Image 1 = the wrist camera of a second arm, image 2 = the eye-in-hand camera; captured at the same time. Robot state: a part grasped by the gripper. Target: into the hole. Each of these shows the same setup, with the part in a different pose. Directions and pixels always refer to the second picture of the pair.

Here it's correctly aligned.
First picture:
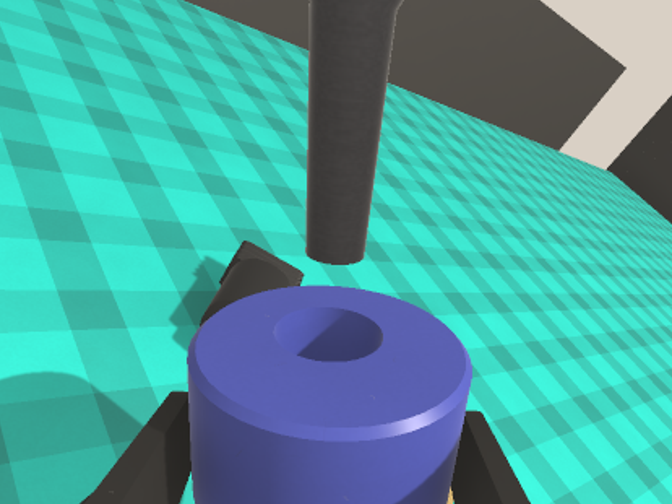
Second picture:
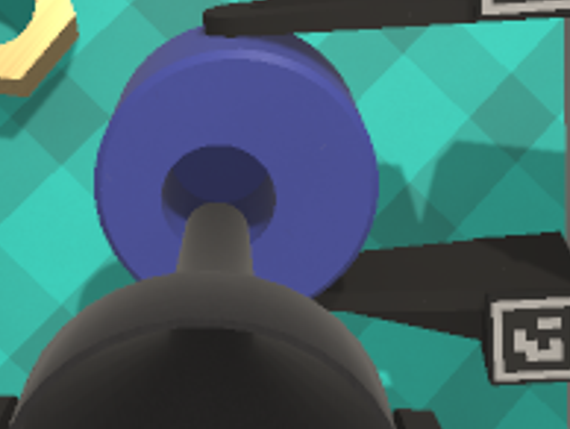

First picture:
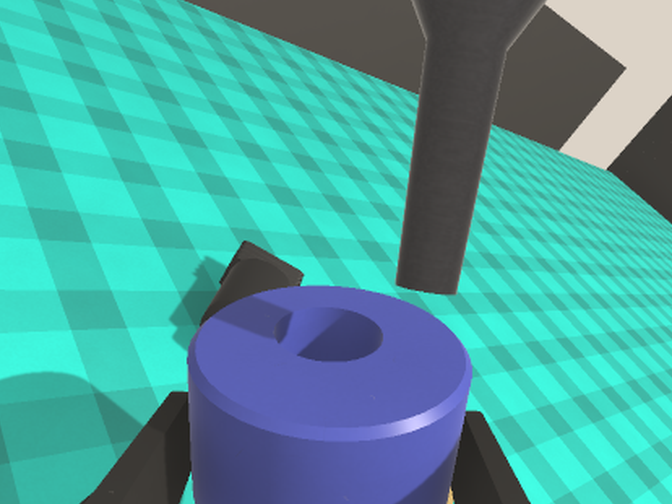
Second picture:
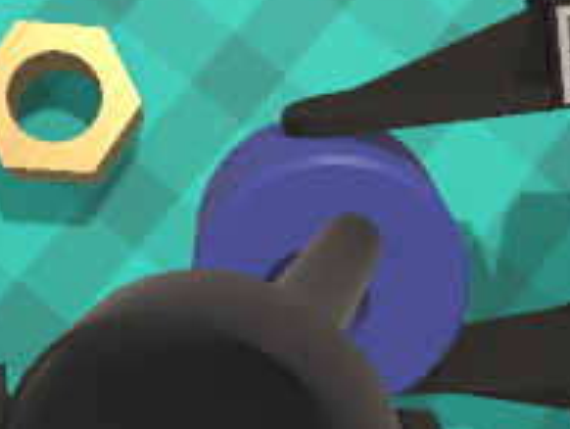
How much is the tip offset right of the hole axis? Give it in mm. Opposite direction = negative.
7.5

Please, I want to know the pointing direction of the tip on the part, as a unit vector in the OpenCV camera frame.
[0.26, -0.30, 0.92]

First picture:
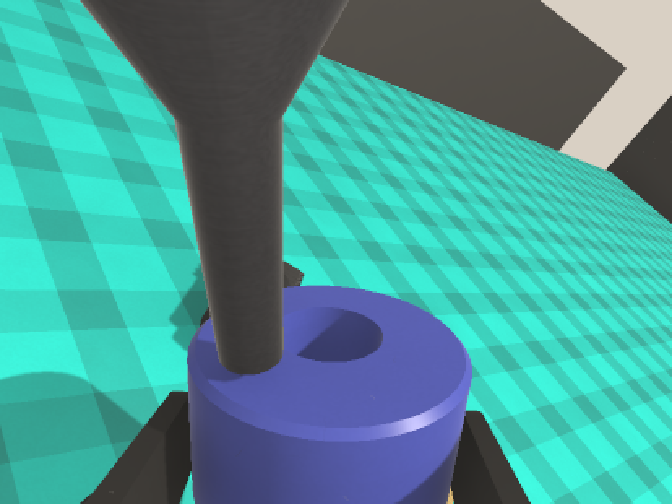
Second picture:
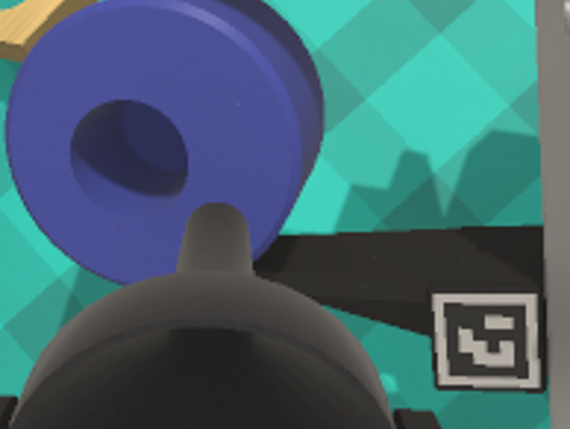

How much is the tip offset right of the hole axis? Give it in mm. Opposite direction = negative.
13.9

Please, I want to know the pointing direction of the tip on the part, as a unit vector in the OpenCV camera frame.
[-0.06, -0.32, 0.94]

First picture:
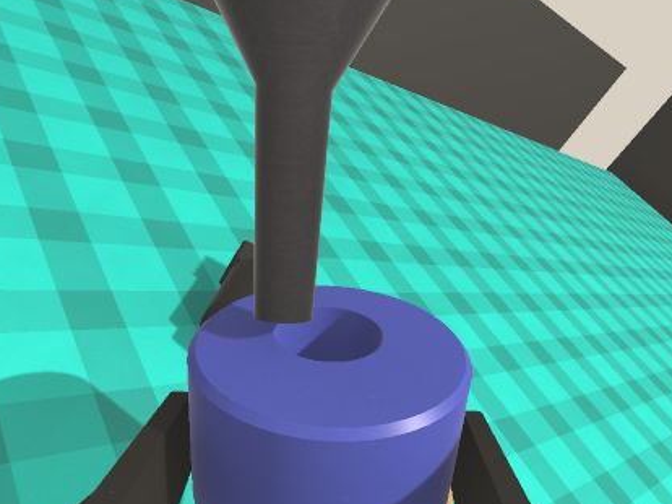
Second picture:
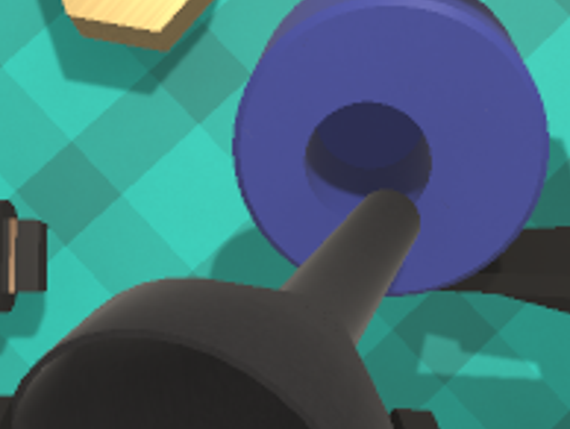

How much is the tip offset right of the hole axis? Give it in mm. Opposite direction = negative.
3.3

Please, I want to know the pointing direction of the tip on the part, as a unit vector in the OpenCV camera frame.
[0.35, -0.36, 0.87]

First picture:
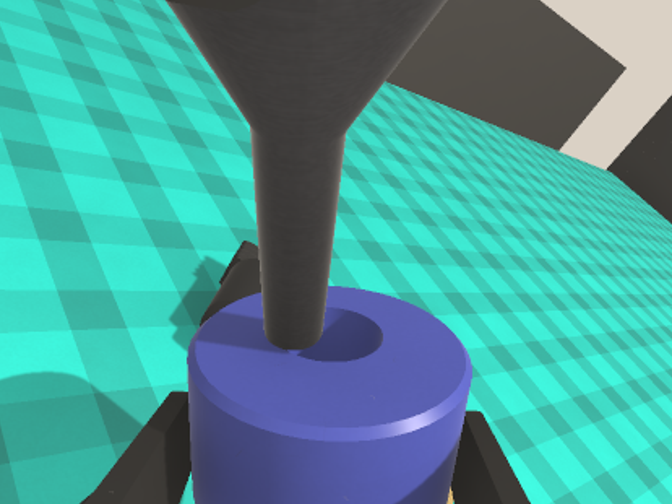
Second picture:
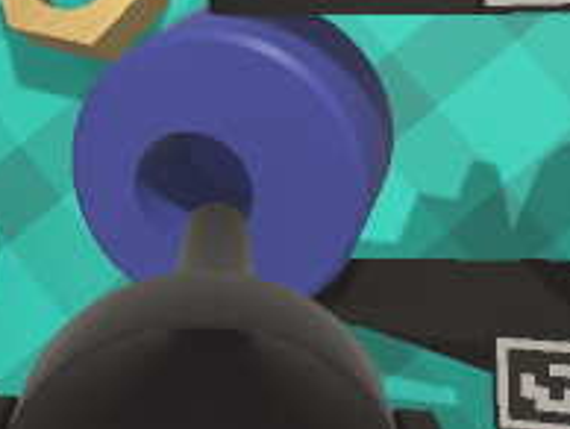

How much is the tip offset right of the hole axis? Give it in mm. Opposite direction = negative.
4.2

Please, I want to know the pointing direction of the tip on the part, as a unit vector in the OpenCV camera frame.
[-0.06, -0.32, 0.94]
